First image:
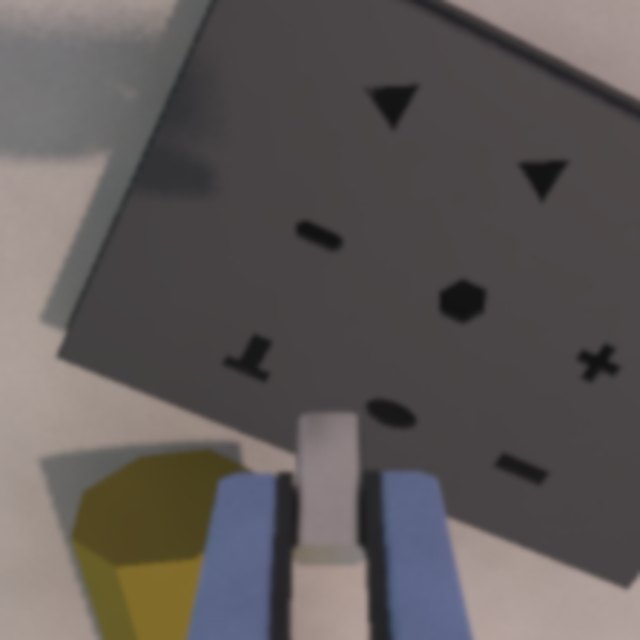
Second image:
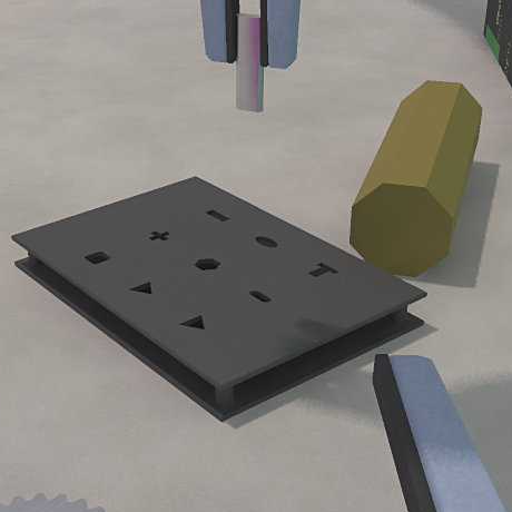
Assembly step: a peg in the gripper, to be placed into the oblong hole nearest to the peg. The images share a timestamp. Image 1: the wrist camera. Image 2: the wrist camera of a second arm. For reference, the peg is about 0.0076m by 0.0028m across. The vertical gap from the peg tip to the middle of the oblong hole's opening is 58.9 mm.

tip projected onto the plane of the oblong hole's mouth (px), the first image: [333, 211]

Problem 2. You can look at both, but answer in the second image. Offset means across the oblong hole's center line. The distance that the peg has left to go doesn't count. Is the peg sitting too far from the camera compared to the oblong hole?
No

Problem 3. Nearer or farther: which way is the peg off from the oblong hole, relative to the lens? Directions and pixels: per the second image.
Nearer
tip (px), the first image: [330, 423]
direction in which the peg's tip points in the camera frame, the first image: [0.01, -0.57, 0.82]
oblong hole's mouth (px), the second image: [260, 296]
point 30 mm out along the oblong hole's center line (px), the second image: [262, 203]
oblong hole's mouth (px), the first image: [318, 236]
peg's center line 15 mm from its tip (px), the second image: [250, 53]

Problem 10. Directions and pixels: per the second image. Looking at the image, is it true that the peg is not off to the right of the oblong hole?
Yes

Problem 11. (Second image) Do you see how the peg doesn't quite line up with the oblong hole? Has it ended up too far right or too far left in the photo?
It's ended up too far left.
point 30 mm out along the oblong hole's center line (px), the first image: [315, 332]
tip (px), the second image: [249, 109]
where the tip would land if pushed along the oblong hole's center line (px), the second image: [247, 301]

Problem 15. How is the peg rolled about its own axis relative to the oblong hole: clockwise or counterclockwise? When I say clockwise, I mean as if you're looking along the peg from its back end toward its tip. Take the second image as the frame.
counterclockwise
